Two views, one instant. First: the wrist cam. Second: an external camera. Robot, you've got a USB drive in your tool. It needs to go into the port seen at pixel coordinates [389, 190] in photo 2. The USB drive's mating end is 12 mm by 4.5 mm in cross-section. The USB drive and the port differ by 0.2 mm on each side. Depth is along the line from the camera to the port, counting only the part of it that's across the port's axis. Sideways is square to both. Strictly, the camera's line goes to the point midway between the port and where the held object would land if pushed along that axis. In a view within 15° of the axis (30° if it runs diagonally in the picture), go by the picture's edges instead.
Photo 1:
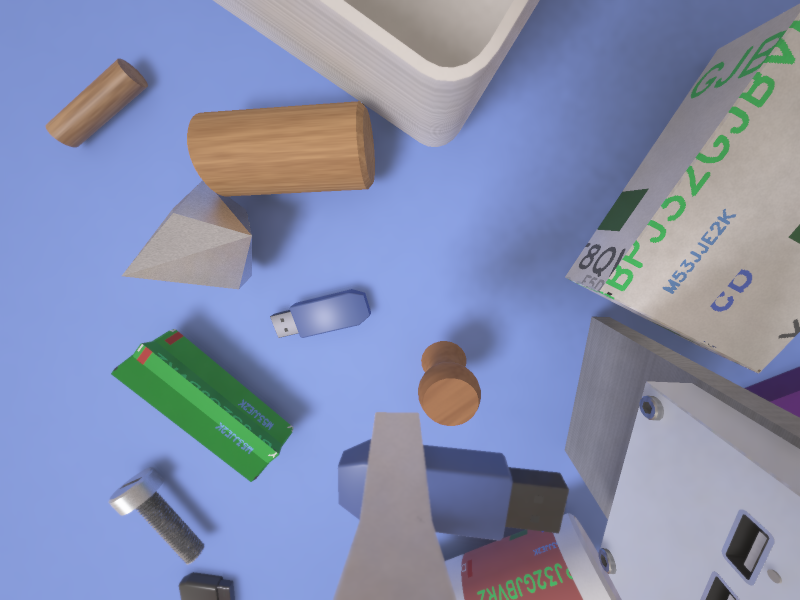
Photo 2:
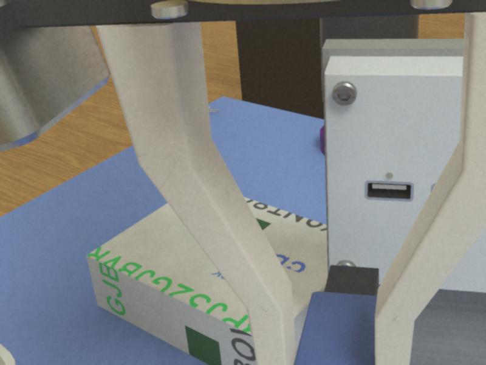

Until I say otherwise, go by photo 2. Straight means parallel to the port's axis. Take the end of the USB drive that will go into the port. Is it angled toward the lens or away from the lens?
Toward the lens
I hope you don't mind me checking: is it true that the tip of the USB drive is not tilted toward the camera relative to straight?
No
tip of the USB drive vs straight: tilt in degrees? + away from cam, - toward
-2°
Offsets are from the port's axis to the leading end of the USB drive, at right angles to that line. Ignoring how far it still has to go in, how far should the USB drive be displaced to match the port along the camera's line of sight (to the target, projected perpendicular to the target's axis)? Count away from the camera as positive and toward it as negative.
-2.5 mm
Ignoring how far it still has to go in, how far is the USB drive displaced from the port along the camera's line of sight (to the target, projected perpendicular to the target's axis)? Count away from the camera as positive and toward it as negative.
+2.5 mm
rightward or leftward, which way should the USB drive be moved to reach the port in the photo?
rightward
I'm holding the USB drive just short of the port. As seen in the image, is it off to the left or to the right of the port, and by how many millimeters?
To the left, 6.2 mm
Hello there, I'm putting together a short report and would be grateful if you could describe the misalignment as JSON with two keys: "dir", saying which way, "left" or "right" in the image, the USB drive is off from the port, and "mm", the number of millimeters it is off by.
{"dir": "left", "mm": 6.2}
